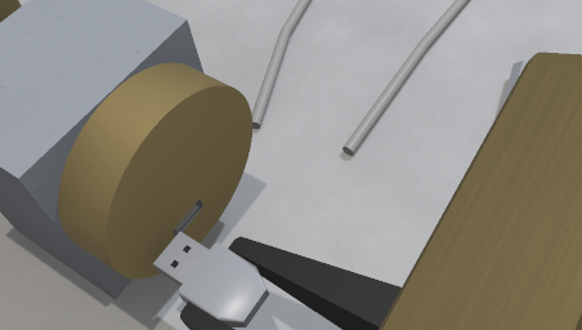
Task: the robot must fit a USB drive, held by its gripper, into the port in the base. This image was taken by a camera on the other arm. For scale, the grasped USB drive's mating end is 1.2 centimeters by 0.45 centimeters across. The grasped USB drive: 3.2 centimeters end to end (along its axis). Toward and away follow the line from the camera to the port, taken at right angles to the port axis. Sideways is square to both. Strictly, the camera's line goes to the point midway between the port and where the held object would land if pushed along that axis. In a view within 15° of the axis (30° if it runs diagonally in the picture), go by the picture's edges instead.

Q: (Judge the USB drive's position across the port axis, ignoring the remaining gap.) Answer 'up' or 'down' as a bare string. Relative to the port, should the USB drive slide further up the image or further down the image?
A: up

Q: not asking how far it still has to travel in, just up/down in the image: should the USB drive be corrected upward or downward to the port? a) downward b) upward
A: b

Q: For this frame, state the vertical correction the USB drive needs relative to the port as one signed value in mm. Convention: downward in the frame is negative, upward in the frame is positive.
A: +10.5 mm

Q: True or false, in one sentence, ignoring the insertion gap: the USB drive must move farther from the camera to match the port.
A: True, it must move farther from the camera.

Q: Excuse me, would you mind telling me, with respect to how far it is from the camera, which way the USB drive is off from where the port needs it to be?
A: Too near the camera

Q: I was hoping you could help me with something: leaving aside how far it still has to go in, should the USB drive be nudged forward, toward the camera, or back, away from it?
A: back
